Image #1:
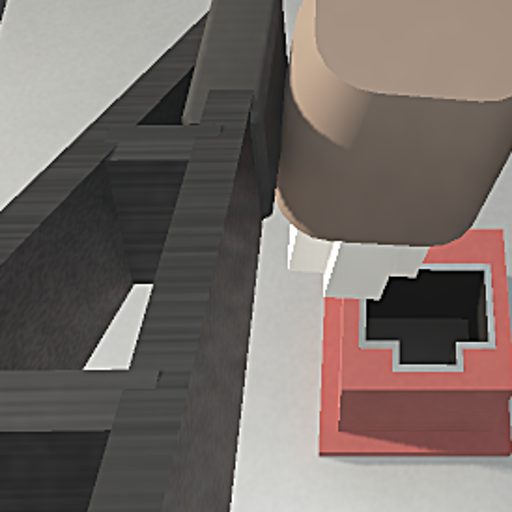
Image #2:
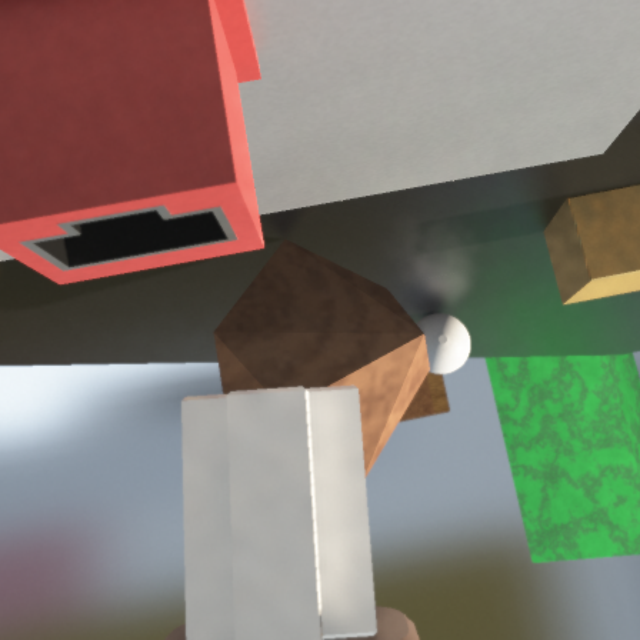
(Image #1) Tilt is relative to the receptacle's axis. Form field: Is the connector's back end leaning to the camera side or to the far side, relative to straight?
The back end leans 2.1° to the far side.

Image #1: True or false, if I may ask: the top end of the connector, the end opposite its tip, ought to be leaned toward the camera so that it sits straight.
True

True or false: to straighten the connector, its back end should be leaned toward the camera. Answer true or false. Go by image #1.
true

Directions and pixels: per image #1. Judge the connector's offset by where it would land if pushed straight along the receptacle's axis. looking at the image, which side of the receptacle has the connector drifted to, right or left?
left

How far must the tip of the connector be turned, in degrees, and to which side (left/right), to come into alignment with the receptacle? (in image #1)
6.0 degrees, right
